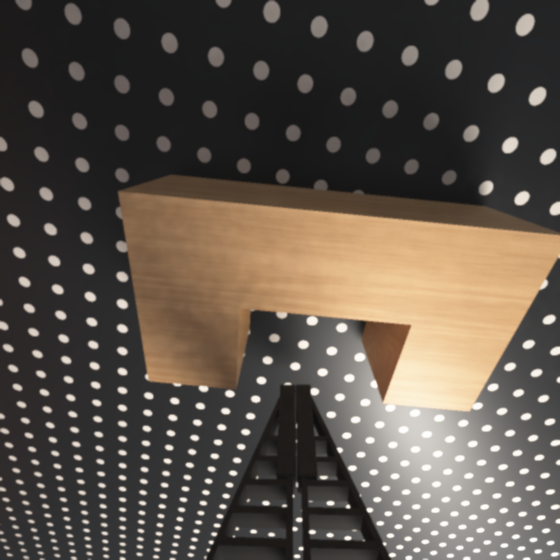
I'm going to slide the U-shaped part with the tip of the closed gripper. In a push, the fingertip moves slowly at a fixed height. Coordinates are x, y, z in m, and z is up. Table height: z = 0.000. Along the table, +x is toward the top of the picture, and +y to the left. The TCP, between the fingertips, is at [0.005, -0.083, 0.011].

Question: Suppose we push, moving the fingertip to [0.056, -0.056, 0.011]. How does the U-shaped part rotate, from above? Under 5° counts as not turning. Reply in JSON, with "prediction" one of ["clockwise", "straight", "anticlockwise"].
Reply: {"prediction": "clockwise"}

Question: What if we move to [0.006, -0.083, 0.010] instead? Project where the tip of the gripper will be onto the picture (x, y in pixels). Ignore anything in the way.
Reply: [295, 388]
